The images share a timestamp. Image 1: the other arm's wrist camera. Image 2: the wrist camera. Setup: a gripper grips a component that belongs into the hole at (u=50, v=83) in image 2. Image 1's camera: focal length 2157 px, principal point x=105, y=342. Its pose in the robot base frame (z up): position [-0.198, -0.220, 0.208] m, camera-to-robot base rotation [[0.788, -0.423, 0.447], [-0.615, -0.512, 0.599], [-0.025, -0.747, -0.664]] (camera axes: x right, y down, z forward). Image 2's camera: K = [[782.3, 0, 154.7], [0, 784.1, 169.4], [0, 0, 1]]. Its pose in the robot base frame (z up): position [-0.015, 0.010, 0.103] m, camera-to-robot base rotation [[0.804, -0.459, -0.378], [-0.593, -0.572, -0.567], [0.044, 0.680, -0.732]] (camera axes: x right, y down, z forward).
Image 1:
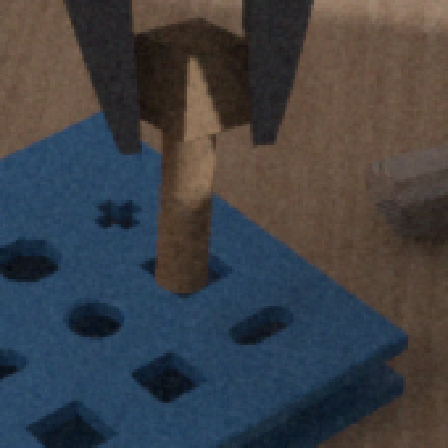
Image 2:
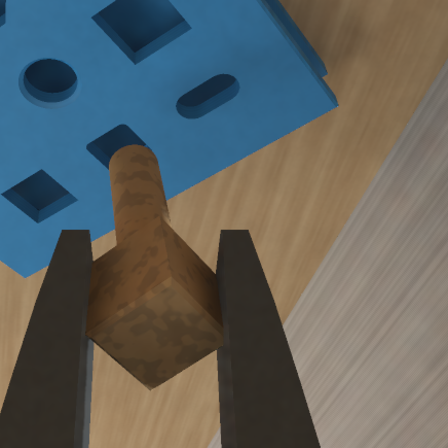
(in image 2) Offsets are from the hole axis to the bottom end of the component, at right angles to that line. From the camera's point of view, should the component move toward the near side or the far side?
Toward the near side.
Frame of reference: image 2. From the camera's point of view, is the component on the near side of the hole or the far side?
The far side.
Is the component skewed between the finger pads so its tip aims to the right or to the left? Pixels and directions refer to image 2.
left
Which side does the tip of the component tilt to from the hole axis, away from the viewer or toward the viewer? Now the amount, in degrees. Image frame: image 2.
away, 12°
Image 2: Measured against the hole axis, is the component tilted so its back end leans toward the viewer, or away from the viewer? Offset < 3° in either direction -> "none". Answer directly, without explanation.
toward
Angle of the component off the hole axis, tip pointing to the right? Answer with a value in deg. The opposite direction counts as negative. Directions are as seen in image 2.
-3
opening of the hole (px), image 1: x=95, y=316
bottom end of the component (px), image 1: x=181, y=280
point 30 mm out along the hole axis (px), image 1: x=89, y=141
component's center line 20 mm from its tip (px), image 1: x=188, y=142
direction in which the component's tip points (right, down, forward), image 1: [-0.03, 0.87, 0.49]
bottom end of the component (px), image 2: x=133, y=166
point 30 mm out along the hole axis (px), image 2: x=36, y=240
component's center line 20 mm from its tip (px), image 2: x=147, y=253
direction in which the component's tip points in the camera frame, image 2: [-0.10, -0.51, 0.85]
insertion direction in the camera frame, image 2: [-0.04, -0.68, 0.73]
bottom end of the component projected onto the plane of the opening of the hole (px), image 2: x=131, y=115
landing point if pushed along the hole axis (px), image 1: x=181, y=343
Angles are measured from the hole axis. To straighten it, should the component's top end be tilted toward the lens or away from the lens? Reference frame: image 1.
Toward the lens, 12 degrees.
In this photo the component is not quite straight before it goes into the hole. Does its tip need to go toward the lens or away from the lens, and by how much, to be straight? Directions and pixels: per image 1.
Away from the lens, 12°
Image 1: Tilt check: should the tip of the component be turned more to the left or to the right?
right
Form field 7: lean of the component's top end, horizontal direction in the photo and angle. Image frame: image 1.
Right, 3°
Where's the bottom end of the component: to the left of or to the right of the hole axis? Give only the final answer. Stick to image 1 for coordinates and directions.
right
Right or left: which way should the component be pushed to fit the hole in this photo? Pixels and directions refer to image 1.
It should be pushed to the left.
